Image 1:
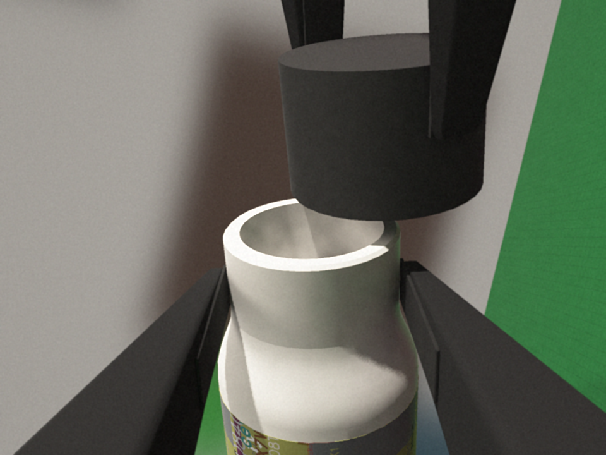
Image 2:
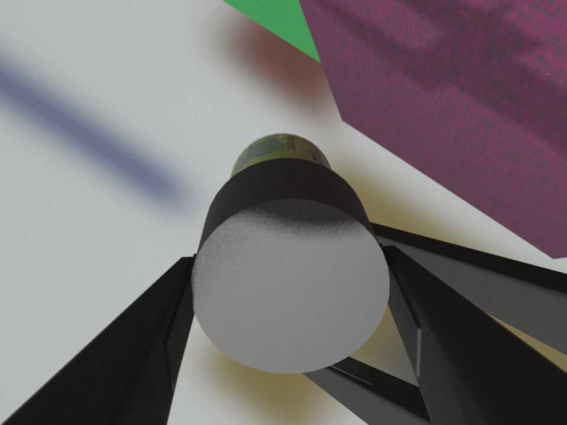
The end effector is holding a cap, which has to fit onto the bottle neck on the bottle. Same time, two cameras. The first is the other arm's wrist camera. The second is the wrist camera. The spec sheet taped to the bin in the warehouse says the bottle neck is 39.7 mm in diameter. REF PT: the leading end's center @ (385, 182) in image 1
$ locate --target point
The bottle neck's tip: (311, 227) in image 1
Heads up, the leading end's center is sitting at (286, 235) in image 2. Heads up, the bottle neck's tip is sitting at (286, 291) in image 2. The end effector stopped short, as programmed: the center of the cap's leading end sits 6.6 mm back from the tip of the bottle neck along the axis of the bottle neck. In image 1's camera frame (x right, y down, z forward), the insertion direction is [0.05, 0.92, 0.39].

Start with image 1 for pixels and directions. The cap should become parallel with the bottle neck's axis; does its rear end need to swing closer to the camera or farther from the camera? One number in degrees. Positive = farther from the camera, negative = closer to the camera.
2
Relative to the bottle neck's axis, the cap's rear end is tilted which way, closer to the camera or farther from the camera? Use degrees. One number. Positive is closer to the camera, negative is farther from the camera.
2
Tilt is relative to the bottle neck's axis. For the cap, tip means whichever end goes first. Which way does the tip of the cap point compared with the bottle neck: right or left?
Right
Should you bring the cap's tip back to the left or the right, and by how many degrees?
The left, 2°
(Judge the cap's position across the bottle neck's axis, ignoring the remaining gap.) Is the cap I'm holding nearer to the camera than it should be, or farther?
It's farther than it should be.
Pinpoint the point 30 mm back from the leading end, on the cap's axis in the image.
(380, 50)
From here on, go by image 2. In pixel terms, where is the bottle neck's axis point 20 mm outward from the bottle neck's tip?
(288, 326)
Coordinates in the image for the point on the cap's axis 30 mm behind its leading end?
(290, 291)
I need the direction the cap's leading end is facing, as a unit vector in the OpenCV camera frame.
[-0.03, -0.37, 0.93]
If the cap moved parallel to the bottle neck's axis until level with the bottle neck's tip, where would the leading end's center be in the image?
(285, 227)
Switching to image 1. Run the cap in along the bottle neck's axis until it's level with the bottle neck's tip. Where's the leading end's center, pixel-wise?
(384, 208)
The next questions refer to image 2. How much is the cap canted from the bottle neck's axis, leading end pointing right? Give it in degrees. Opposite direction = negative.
-1
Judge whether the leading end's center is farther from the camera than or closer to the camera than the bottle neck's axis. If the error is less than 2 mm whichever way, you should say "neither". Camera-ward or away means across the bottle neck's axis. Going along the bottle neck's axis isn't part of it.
Closer
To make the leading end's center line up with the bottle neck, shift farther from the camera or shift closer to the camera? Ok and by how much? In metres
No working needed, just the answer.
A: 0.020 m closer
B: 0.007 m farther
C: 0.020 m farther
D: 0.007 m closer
C
